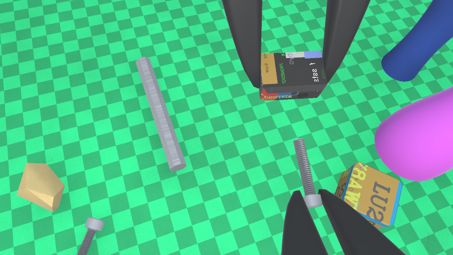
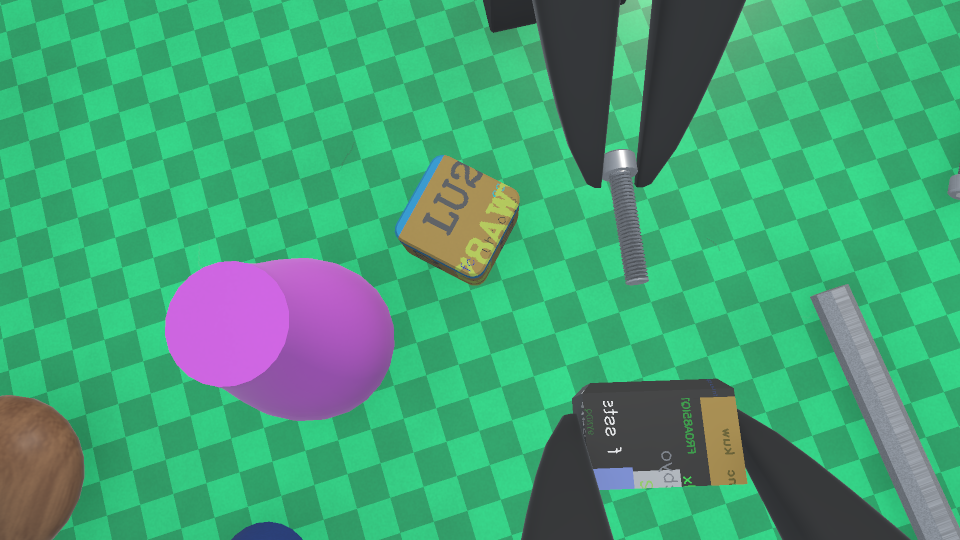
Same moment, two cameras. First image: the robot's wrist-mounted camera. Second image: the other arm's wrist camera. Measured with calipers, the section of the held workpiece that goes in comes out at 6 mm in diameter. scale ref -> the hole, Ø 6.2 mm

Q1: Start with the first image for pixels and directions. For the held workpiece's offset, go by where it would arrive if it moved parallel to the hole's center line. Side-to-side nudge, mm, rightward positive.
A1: 6 mm
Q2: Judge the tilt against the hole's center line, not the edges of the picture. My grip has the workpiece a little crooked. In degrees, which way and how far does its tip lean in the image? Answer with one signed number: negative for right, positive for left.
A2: 3°
